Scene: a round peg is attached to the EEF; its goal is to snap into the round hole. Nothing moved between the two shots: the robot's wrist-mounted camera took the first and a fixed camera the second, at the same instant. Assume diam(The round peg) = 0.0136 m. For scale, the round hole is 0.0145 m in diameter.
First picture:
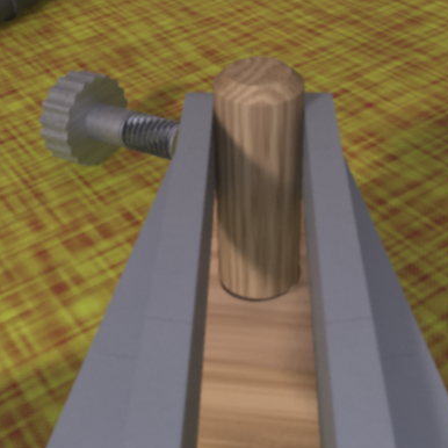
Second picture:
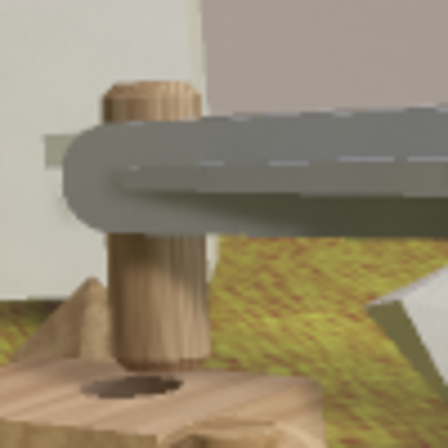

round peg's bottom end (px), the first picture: [258, 280]
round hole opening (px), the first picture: [260, 273]
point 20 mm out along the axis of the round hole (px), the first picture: [248, 179]
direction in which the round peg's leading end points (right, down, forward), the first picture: [0.00, 0.86, 0.50]
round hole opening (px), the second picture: [130, 387]
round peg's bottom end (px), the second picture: [161, 369]
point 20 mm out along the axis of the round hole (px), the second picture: [119, 244]
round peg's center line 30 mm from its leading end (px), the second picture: [152, 152]
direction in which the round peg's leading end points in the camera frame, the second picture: [0.04, 1.00, 0.01]
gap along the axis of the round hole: 3 mm
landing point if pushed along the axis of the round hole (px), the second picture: [162, 388]
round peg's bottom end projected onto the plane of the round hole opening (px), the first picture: [260, 291]
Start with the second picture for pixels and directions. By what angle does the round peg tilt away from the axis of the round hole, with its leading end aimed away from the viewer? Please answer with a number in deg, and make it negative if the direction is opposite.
-5.1
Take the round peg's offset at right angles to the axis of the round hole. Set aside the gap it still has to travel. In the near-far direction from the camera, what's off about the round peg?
It's too near the camera.
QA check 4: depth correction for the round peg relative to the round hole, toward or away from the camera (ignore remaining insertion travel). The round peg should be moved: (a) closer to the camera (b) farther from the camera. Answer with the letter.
b
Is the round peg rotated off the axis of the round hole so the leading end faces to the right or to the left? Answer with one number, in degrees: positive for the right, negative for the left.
-2.1
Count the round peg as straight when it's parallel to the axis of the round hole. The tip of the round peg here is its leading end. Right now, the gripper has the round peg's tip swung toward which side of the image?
Left
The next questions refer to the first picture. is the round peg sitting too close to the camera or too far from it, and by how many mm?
too close to the camera, 5 mm
